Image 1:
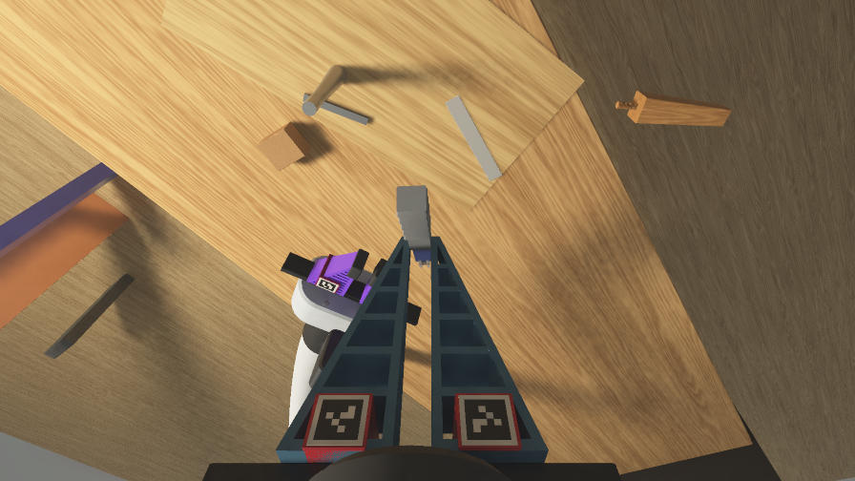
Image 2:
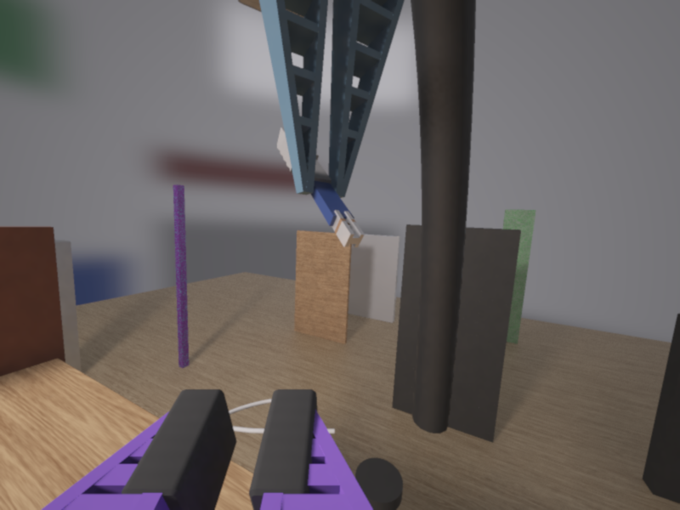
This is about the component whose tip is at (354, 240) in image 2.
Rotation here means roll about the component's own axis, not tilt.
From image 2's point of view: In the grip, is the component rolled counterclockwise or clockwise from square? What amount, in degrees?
1° clockwise
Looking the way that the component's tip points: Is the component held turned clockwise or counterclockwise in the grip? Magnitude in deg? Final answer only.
1° counterclockwise
